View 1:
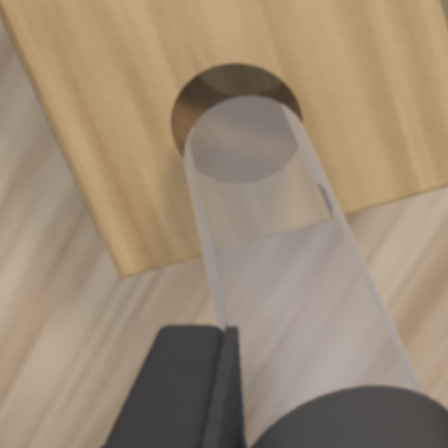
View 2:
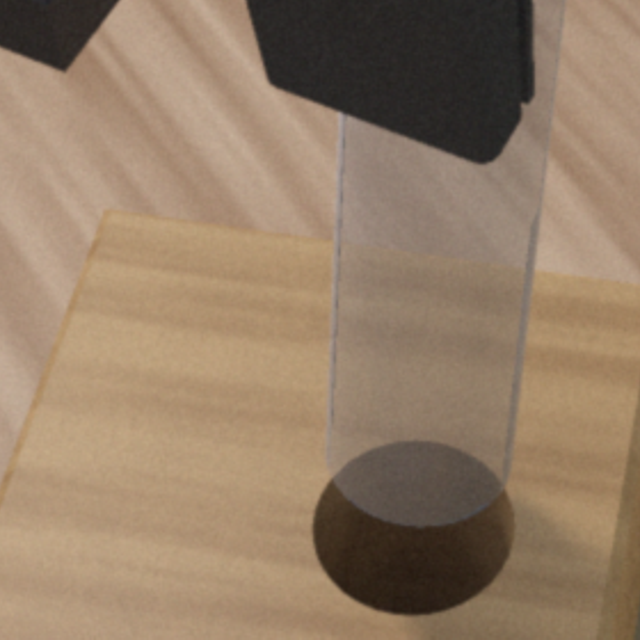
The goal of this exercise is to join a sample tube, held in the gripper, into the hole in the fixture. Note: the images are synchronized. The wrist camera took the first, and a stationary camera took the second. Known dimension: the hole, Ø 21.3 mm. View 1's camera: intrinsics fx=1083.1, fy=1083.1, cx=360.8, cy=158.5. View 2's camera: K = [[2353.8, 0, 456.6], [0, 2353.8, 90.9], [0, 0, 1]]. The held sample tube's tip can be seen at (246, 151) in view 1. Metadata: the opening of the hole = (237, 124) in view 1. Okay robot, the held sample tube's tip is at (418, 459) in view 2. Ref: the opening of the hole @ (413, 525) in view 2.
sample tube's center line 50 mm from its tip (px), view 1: (306, 337)
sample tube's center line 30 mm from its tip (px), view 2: (435, 247)
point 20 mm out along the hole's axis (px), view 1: (232, 180)
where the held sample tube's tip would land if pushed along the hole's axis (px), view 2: (421, 513)
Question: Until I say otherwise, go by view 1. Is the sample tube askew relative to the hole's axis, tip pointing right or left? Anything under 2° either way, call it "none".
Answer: left
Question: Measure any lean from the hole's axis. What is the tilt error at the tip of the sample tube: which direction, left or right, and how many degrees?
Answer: Left, 9°
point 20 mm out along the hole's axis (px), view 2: (407, 417)
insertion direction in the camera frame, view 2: [0.02, 0.67, 0.74]
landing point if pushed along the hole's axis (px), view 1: (247, 124)
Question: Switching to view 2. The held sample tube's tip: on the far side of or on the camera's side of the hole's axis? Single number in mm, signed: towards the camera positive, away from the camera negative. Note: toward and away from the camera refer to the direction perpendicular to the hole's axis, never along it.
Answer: -1.5
